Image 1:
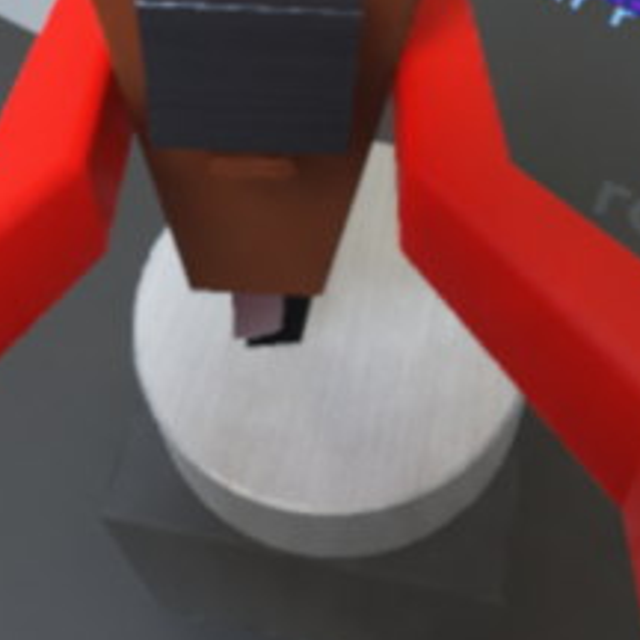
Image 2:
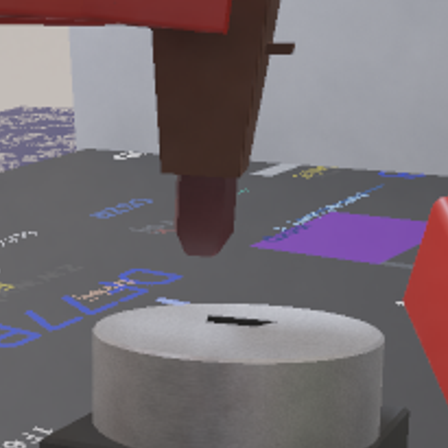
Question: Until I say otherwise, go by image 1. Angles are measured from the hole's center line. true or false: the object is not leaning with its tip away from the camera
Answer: true
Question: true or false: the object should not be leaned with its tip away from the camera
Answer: false
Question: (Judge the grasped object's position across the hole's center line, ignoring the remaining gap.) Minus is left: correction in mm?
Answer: 3.6 mm
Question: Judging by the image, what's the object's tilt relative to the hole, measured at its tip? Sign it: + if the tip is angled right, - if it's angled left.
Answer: -5.8°
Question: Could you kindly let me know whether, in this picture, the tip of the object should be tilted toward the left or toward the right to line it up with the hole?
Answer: The tip should be tilted toward the right.
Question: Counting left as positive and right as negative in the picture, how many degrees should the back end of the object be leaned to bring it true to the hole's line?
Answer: 5.8°
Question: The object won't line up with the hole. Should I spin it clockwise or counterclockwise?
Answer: Spin it 11.8° clockwise.
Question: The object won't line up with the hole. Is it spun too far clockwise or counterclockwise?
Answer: It's spun 11.8° too far counterclockwise.
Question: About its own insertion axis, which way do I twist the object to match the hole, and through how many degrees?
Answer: Clockwise, through 11.8 degrees.
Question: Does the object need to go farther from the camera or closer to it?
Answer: Farther from the camera, by 8.3 mm.
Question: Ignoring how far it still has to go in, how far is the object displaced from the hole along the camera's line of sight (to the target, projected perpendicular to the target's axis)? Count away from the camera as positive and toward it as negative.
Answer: -8.3 mm
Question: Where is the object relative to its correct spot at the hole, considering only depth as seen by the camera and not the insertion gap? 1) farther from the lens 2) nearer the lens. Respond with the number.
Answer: 2
